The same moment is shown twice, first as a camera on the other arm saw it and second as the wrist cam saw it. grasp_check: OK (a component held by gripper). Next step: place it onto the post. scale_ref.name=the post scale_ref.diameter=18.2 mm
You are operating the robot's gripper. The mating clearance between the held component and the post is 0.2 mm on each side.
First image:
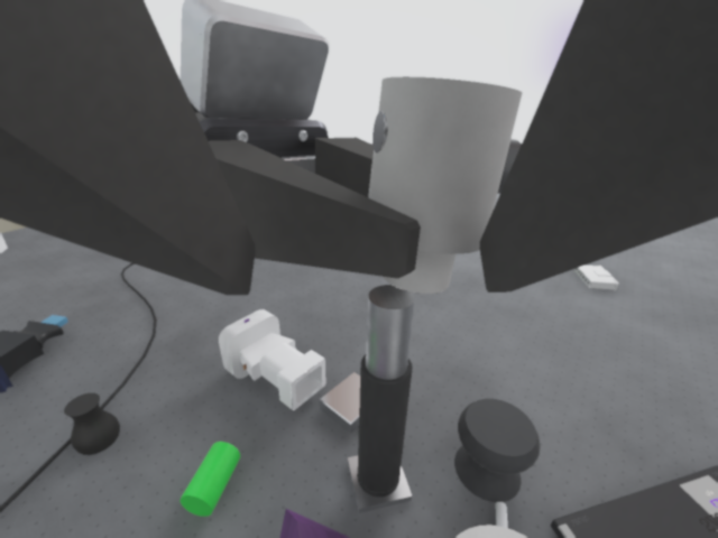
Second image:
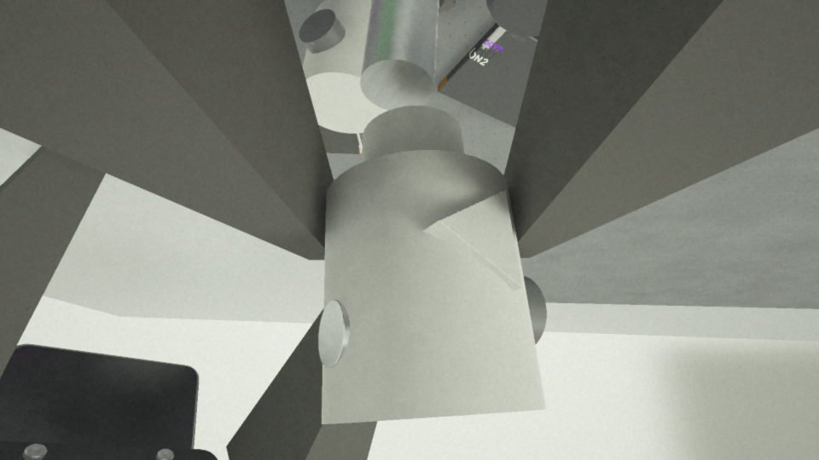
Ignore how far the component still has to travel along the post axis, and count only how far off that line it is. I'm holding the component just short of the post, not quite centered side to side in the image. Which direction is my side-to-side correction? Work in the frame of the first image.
Leftward.
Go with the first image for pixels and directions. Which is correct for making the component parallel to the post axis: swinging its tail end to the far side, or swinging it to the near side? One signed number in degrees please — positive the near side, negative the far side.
6
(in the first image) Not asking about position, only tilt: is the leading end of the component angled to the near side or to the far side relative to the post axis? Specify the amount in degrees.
Near side, 6 deg
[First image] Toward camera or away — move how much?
0.9 mm away from the camera.
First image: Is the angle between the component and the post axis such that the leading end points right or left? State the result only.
Left
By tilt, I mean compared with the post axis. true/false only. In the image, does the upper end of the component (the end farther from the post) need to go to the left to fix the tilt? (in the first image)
true
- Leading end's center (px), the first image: (415, 278)
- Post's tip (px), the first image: (391, 296)
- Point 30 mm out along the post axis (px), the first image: (396, 224)
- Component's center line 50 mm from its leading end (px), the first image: (440, 137)
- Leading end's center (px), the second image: (412, 137)
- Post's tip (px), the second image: (397, 87)
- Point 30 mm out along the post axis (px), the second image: (386, 195)
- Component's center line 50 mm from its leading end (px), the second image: (427, 339)
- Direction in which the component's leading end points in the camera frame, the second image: [-0.06, -0.92, 0.40]
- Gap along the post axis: 9.3 mm
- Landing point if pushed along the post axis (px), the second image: (414, 108)
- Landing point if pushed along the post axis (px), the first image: (413, 299)
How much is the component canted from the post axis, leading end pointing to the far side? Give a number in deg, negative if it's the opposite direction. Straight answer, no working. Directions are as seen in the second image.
1
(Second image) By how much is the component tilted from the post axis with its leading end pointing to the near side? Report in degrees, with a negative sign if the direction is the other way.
-1
